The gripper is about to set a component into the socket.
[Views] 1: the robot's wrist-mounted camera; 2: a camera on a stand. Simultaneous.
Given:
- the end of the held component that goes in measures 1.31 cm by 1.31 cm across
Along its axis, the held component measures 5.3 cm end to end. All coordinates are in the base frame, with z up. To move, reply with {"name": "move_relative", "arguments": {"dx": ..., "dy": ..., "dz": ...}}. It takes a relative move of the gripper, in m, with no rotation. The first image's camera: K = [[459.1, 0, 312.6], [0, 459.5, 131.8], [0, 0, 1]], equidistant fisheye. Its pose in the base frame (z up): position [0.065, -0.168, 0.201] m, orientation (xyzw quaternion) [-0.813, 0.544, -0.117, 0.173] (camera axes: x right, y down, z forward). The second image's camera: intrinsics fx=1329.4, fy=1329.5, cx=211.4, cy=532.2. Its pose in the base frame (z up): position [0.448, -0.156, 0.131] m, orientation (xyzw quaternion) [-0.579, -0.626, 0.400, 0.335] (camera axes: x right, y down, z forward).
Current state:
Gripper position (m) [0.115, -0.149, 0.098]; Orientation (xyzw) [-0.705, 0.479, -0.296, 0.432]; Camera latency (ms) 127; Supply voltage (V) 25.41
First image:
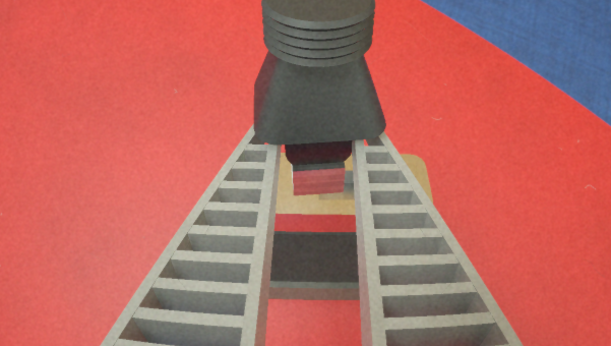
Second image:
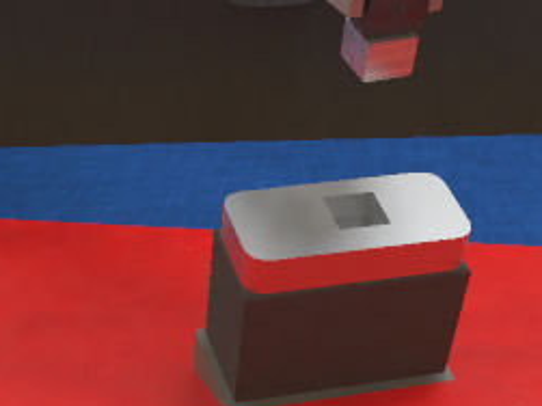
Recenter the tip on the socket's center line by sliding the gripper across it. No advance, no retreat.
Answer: {"name": "move_relative", "arguments": {"dx": 0.020, "dy": 0.000, "dz": -0.008}}
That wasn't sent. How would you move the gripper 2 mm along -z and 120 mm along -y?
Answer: {"name": "move_relative", "arguments": {"dx": 0.000, "dy": -0.120, "dz": -0.002}}
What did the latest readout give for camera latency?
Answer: 127 ms
